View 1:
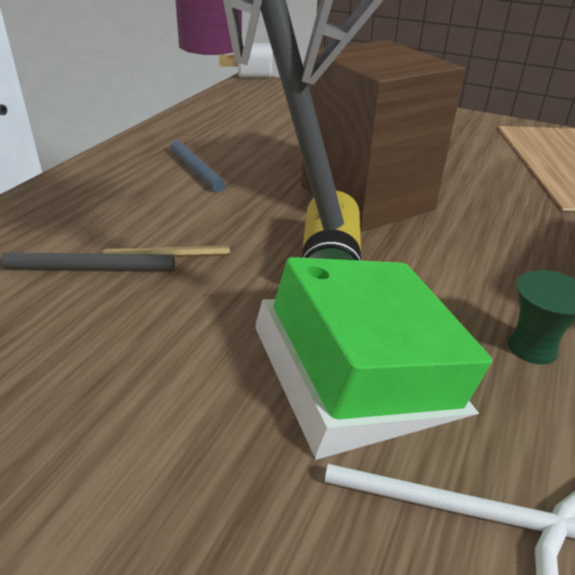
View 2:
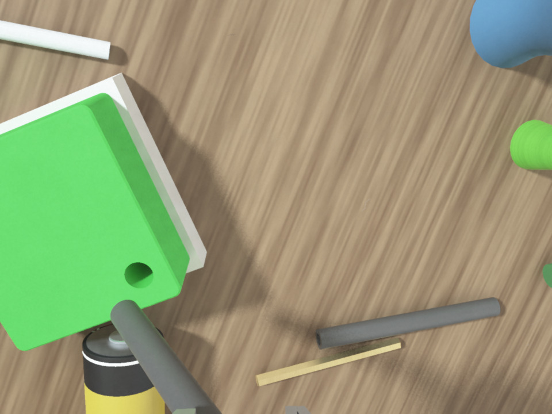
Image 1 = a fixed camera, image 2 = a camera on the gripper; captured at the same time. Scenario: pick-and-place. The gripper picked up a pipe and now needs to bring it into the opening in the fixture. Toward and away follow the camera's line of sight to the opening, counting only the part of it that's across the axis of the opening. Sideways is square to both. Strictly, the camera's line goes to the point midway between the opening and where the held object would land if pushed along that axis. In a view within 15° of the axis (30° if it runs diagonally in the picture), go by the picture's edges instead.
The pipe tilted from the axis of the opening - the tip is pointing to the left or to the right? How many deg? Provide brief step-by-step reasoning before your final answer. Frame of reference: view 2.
Tip at (124, 313)
30 mm back along its center line: (169, 375)
If it were straight, that would be at (91, 386)
The difference has a component of 67.3 px to the right
At about 4.72 px/mm, that's 67.3 / 4.72 = 14.3 mm
Its back end leans asin(14.3 / 30) = 28° that way, so its tip points to the left
So: left, 28 degrees
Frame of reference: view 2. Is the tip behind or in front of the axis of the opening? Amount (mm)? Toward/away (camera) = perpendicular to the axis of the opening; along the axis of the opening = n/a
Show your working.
View 2: tip at (124, 313), opening at (138, 275)
View 1: tip at (333, 225), opening at (318, 272)
Let g be the gap along the axis, d the offset away from view 2's camera, and s the offset to the right in view 2
s ≈ 0.7 mm
In view 2 it looks 10.2 mm out along the axis: 0.48 g + 0.88 d = 10.2
In view 1 it looks 17.3 mm out along the axis: 0.88 g + 0.46 d + 0.13 s = 17.3
Solving: g = 18.9 mm, d = 1.3 mm
So: behind, 1.3 mm
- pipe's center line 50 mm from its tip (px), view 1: (293, 79)
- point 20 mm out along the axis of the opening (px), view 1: (334, 224)
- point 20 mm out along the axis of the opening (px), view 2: (122, 310)
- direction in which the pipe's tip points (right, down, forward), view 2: [-0.53, -0.31, 0.79]
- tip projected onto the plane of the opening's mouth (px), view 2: (139, 279)
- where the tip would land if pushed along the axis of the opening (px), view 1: (317, 270)
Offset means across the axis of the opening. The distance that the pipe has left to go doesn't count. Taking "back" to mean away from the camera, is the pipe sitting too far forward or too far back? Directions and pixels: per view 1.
too far back
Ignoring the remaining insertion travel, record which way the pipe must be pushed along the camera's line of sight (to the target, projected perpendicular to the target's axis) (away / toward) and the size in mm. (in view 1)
Toward, 1.3 mm
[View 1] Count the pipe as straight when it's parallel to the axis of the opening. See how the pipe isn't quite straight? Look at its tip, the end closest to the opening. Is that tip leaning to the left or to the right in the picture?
Right
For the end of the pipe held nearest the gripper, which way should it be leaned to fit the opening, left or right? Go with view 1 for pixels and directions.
right
